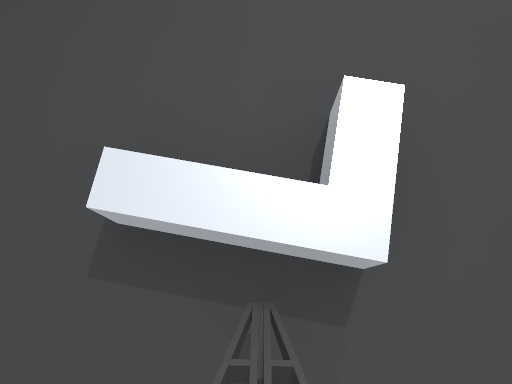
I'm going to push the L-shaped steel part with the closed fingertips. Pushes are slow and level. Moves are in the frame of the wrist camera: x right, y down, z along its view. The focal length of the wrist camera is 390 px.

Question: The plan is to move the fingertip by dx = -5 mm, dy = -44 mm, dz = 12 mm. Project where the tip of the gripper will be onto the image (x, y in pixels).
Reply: (246, 179)

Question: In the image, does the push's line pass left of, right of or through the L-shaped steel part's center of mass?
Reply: Left of it

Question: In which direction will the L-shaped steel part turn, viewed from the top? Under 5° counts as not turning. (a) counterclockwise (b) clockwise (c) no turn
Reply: b

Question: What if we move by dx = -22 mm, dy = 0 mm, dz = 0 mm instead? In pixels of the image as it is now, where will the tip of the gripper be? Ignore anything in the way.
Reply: (195, 307)

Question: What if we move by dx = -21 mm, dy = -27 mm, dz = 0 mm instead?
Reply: (201, 229)

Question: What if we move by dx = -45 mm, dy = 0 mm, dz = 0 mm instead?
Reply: (131, 307)

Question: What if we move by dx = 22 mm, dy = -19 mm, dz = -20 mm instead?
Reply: (337, 263)
